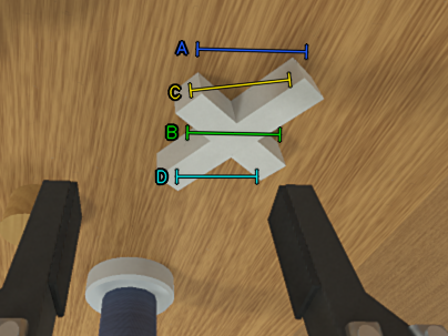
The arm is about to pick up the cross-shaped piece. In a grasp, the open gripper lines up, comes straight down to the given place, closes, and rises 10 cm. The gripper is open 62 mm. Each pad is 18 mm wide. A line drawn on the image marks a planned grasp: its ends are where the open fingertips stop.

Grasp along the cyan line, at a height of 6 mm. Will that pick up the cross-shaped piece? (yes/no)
no
